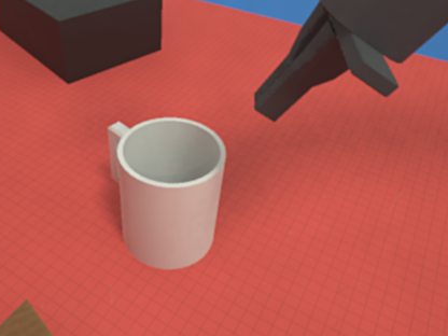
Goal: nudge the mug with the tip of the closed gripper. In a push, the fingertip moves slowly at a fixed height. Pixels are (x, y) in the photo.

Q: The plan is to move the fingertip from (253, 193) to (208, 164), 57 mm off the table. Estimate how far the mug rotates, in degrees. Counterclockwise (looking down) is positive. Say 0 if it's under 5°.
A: 16
